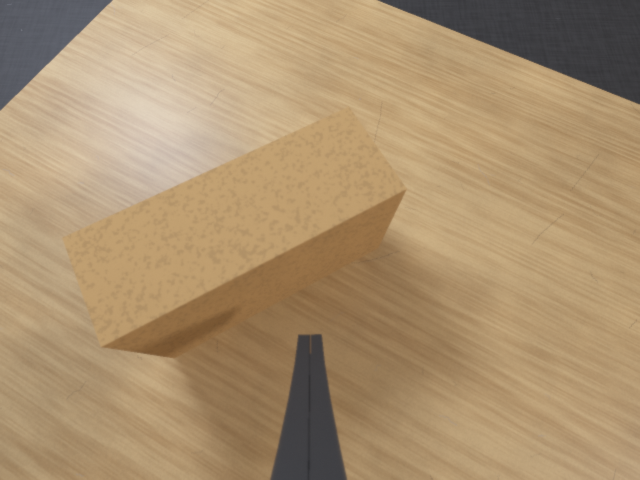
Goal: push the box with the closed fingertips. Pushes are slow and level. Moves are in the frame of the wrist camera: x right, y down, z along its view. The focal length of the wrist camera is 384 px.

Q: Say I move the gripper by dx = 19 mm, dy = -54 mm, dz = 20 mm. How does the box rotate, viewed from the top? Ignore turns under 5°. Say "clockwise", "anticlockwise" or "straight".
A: anticlockwise

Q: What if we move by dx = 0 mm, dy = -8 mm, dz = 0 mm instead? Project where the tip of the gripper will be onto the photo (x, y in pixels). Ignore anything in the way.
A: (310, 318)

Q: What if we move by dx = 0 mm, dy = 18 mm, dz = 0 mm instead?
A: (310, 405)
